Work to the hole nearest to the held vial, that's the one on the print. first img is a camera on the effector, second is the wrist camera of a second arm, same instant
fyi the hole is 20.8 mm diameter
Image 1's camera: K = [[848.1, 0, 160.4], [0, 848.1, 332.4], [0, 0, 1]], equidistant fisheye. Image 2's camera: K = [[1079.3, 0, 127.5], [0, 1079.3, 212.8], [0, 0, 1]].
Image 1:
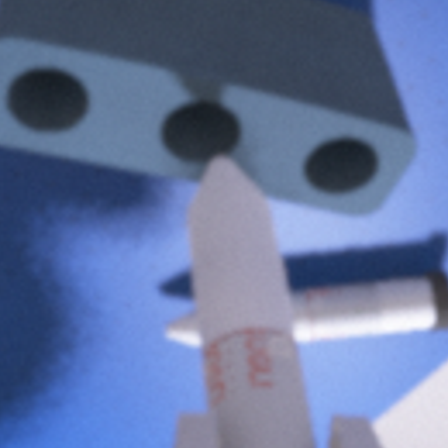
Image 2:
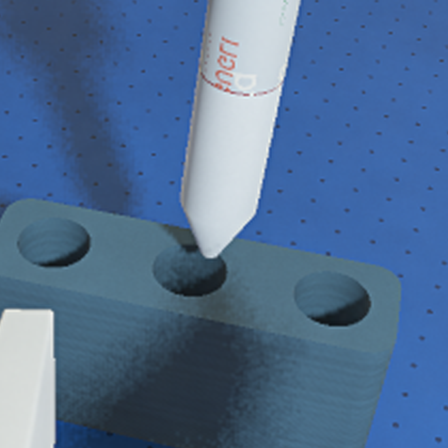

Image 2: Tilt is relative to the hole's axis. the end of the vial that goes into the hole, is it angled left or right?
left

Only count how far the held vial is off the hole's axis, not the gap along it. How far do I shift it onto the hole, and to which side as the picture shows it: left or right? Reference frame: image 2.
4.8 mm to the left

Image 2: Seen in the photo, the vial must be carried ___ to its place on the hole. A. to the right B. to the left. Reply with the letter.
B

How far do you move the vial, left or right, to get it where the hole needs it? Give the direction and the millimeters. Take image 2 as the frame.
4.8 mm left

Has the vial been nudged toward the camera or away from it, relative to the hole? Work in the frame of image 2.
Toward it

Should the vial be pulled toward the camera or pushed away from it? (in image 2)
pushed
